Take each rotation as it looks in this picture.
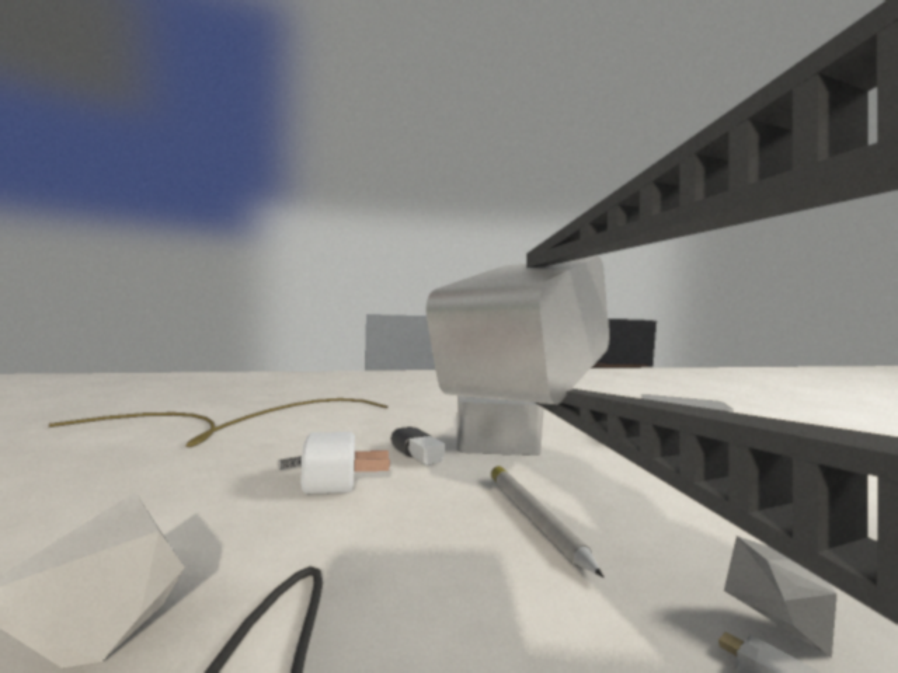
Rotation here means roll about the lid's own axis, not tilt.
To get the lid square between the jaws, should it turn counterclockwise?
No
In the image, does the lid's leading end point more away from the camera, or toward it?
Away
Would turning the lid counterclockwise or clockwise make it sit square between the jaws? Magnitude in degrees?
16.0° clockwise
